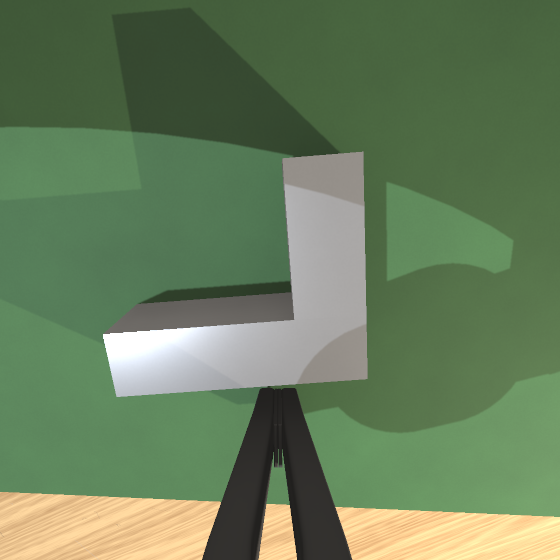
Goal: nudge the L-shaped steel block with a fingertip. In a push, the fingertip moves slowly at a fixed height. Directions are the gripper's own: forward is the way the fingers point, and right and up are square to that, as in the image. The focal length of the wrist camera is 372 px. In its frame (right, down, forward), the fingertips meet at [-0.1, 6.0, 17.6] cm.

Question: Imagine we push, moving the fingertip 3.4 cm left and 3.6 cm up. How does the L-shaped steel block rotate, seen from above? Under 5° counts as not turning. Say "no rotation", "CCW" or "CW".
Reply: CW

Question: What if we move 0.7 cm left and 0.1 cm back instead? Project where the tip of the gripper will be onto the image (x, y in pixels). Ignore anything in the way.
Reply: [262, 408]
